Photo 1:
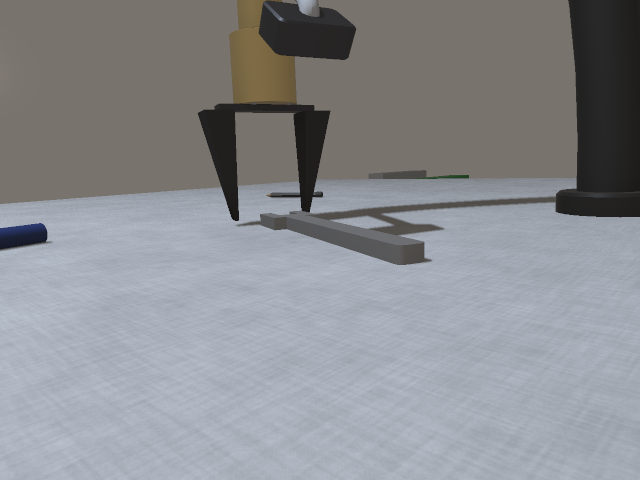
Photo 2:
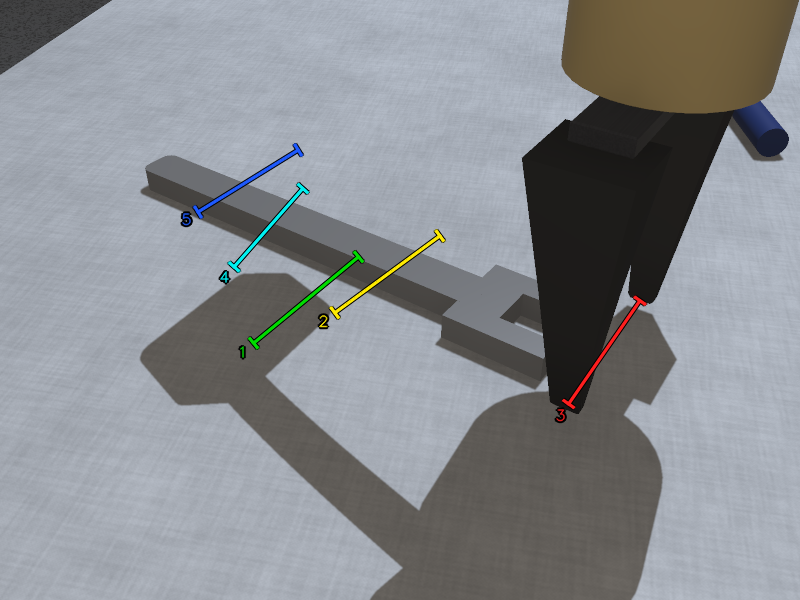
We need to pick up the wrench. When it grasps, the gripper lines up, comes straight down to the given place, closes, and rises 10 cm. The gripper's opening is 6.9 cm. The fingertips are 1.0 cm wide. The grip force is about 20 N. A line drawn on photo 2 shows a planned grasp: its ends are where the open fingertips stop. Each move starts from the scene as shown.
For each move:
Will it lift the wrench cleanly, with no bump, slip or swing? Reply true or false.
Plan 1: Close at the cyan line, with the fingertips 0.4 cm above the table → false
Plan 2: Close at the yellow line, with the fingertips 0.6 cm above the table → true
